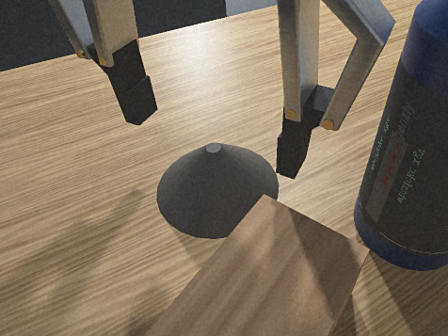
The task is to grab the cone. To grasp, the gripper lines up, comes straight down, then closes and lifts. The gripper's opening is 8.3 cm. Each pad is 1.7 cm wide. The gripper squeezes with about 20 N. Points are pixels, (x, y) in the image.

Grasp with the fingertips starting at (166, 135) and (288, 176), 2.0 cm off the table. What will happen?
It slips out of the fingers as they lift.
